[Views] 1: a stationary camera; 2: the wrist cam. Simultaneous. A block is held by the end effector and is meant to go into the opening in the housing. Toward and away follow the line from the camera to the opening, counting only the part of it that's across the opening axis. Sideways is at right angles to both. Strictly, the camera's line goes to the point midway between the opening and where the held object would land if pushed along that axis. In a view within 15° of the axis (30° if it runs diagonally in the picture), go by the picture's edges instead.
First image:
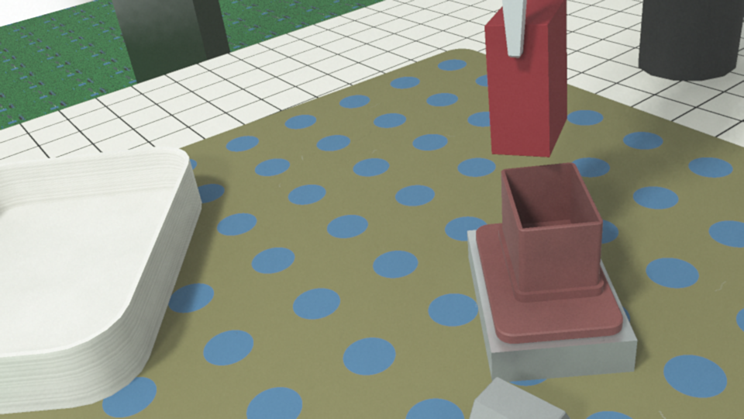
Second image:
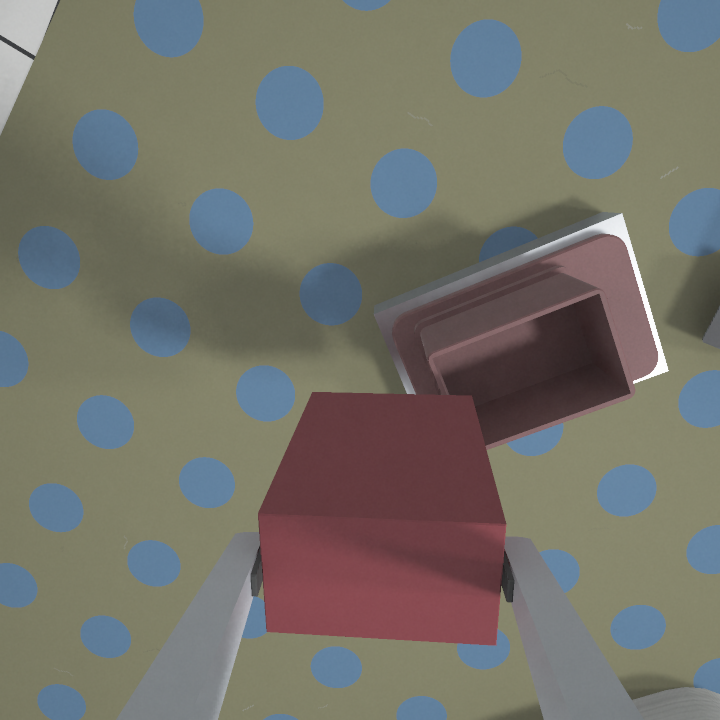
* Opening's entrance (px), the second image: x=531, y=375
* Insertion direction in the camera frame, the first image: [0.11, 0.84, 0.53]
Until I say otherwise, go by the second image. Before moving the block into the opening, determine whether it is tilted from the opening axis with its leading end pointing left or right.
Right
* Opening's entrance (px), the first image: x=548, y=194
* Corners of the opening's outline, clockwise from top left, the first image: x=504, y=170, x=571, y=163, x=599, y=221, x=522, y=228
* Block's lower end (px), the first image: x=530, y=136
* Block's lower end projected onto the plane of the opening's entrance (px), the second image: x=390, y=428
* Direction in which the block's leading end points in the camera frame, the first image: [0.13, 0.87, 0.48]
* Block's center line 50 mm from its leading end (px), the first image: x=527, y=37
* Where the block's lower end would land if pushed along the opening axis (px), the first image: x=530, y=147
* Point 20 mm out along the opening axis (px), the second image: x=550, y=399
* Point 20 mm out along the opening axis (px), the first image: x=549, y=155
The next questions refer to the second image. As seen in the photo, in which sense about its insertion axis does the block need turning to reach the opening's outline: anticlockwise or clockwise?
anticlockwise
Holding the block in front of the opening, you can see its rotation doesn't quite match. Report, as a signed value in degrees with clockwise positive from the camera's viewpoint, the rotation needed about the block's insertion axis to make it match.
-23 degrees
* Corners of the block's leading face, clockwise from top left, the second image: x=312, y=391, x=471, y=395, x=466, y=481, x=315, y=475
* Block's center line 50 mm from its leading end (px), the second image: x=382, y=541
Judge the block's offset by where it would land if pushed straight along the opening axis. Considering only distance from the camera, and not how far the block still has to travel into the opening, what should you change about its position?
Move it closer to the camera
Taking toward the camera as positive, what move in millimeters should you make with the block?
0.9 mm
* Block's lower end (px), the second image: x=390, y=437
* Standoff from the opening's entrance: 6.6 mm
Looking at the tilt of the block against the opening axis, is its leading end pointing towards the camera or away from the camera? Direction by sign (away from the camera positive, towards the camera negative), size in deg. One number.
-1
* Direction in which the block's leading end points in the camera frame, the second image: [0.08, -0.31, 0.95]
